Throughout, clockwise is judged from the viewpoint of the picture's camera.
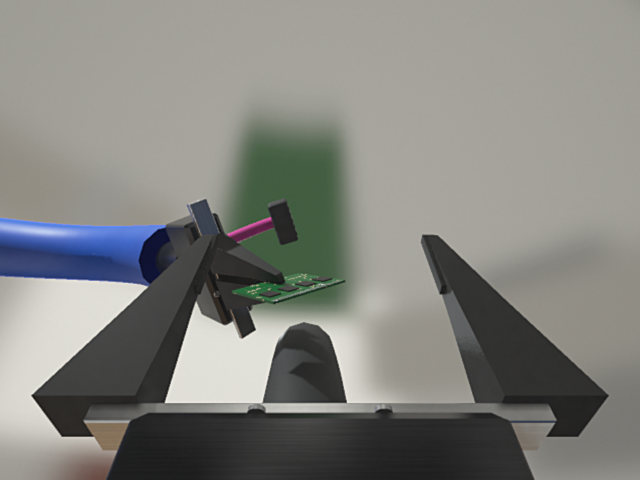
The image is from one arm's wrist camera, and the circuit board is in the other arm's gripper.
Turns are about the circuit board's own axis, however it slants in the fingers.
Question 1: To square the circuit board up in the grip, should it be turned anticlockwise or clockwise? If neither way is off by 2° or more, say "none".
anticlockwise
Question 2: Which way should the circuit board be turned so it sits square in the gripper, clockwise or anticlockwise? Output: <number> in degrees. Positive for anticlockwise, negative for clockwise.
+14
